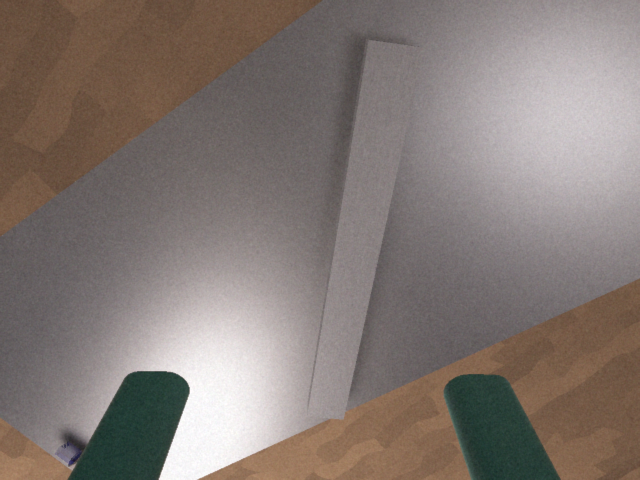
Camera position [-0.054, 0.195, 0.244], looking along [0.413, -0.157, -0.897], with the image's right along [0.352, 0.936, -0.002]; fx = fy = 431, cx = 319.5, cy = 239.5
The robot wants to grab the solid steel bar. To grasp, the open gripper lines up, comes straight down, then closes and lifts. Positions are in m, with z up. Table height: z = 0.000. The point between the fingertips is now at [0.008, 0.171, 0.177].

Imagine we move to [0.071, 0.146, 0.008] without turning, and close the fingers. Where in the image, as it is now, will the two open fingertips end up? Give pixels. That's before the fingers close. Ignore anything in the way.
[275, 265] and [358, 266]

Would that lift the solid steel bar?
No

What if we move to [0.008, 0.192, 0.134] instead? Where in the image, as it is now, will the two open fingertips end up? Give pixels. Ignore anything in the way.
[296, 254] and [475, 256]

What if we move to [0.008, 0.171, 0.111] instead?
[243, 241] and [393, 243]

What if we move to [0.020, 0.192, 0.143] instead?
[310, 302] and [493, 304]

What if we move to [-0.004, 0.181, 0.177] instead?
[207, 330] and [475, 333]

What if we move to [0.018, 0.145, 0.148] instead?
[155, 356] and [335, 358]
